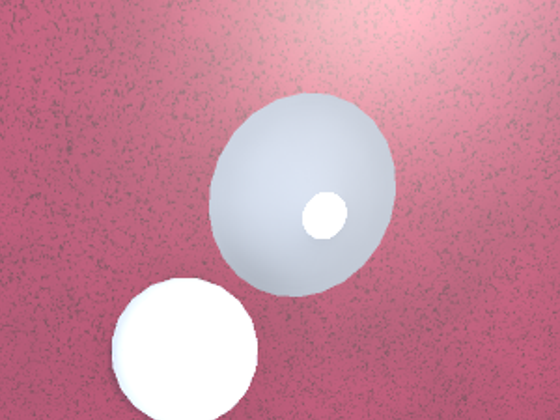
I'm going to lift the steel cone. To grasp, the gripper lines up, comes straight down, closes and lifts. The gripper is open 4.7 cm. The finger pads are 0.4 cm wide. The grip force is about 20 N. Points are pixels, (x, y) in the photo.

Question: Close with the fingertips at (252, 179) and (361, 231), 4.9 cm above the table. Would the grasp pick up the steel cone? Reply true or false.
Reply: false
